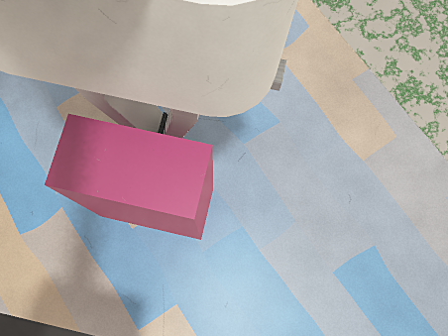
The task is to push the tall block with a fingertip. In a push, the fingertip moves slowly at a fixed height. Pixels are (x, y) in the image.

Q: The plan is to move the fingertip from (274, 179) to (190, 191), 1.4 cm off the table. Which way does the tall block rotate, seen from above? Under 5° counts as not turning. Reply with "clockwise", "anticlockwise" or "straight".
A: straight

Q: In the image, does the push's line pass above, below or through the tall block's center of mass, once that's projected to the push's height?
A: Through it

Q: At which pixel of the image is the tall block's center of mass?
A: (146, 187)

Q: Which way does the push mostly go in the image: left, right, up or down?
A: left
